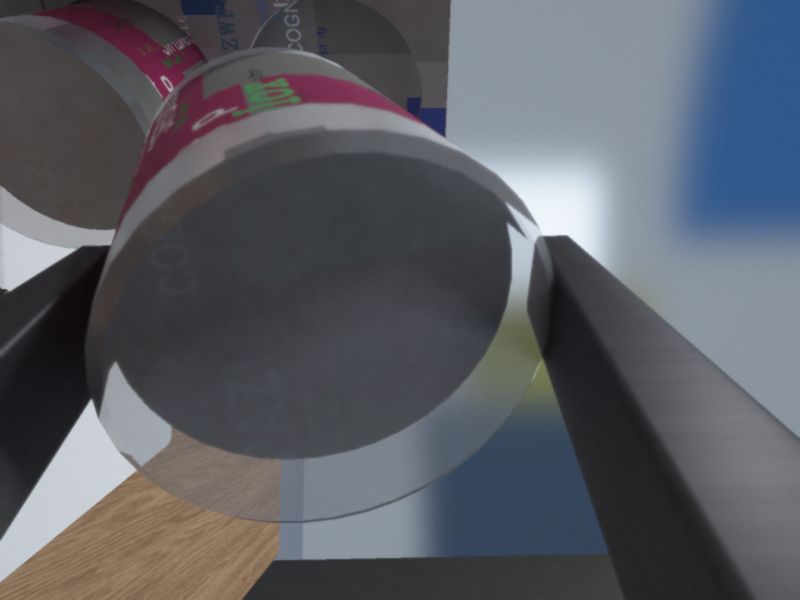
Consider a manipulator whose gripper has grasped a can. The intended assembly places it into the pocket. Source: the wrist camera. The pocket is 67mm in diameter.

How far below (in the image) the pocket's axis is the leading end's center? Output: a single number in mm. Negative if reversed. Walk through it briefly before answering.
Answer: Leading end at [282, 185], pocket at [333, 96]
Gap along the axis ≈ 81.2 mm
Pushed straight in, it lands at [320, 105]
Its miss has a component of 8.2 px down in the image
Scale that way ≈ 2.75 px/mm
Offset = 8.2 / 2.75 = 3.0 mm
Final answer: 3.0
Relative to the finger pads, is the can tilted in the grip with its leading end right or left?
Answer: left
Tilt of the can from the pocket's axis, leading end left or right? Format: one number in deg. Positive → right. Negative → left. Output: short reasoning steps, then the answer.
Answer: Leading end at [282, 185]
50 mm back along its center line: [317, 275]
If it were straight, that would be at [232, 290]
The difference has a component of 83.2 px right
At about 5.6 px/mm, that's 83.2 / 5.6 = 14.9 mm
Its rear end leans asin(14.9 / 50) = 17° that way, so its leading end points left
Final answer: -17
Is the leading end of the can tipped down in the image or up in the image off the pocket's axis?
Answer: down
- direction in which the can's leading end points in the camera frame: [-0.32, -0.51, 0.80]
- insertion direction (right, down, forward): [-0.02, -0.56, 0.83]
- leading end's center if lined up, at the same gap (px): [301, 173]
